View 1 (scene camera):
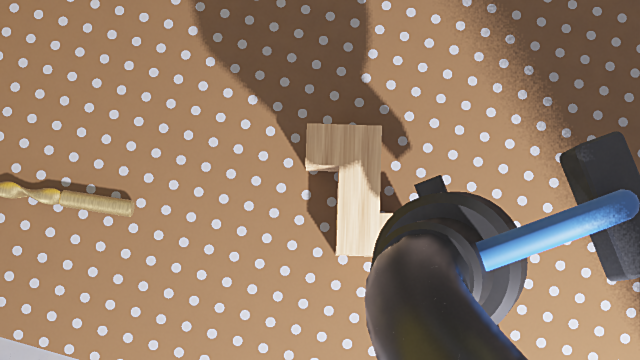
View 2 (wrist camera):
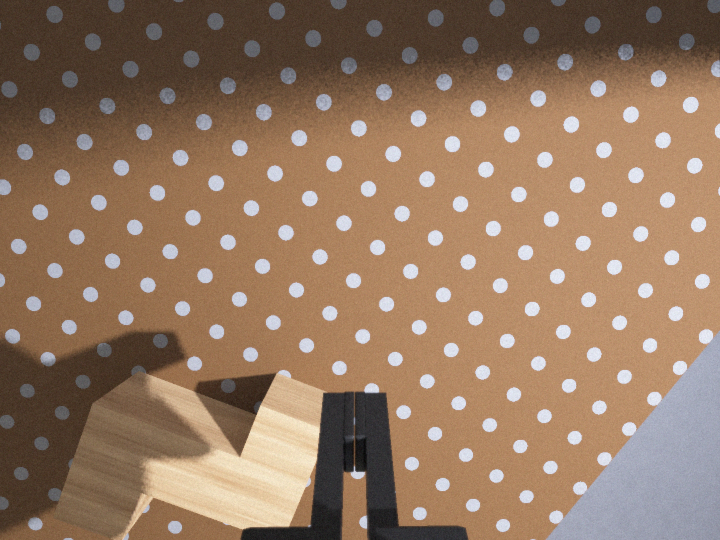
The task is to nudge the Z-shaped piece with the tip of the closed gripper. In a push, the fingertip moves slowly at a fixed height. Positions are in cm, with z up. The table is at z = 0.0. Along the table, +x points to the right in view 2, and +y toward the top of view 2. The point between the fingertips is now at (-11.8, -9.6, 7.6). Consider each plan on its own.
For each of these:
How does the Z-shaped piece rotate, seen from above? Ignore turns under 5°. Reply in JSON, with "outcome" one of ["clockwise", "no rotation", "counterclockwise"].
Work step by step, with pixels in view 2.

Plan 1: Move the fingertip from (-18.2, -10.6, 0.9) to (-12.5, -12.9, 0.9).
Center of mass: (205, 450)
Path: (200, 361) to (337, 413)
Looking along the push, its line passes 3.1 cm left of the center of mass.
Pushing on the left turns it clockwise.
Answer: {"outcome": "clockwise"}

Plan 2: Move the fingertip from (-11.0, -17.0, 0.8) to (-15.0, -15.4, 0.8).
Center of mass: (205, 450)
Path: (372, 501) to (281, 467)
The line of the push goes through the center of mass.
That leaves almost no lever to turn it.
Answer: {"outcome": "no rotation"}
